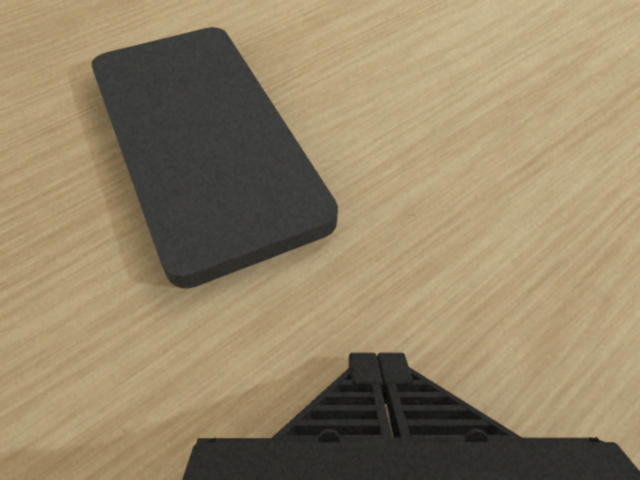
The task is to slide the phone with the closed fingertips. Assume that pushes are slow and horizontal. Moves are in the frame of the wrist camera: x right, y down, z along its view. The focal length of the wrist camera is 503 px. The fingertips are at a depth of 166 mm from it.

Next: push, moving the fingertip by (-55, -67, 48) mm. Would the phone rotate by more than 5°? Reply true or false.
false

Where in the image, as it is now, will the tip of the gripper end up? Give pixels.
(234, 176)
